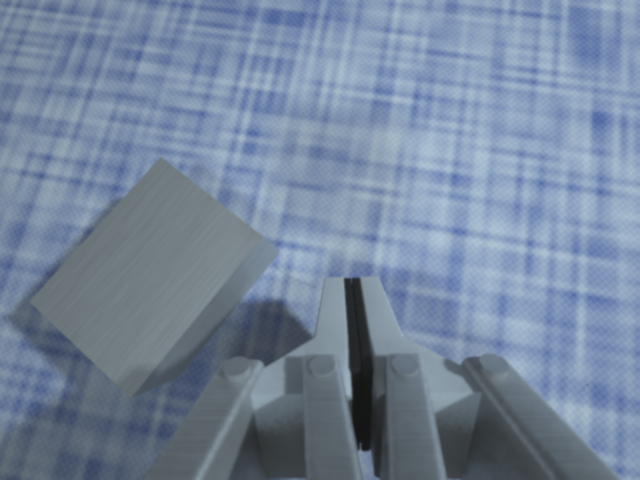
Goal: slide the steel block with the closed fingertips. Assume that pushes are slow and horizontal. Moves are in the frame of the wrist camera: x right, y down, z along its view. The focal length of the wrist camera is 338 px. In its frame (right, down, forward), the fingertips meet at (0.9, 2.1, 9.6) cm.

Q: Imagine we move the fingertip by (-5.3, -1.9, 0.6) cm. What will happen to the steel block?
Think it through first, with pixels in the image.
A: The push goes from (351, 313) to (174, 245).
In the image, it goes mostly left.
The center of mass is at (170, 274). Projected to the push's height, it's at (157, 271).
The push's line passes above the center of mass.
Pushing left, above the center of mass, turns it counterclockwise.
Answer: It slides, and turns counterclockwise by about 20° (seen from above).

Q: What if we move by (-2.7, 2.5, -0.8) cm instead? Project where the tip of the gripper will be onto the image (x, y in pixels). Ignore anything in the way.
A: (251, 413)

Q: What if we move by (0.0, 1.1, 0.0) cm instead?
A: (351, 350)

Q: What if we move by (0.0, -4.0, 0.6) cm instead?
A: (349, 177)
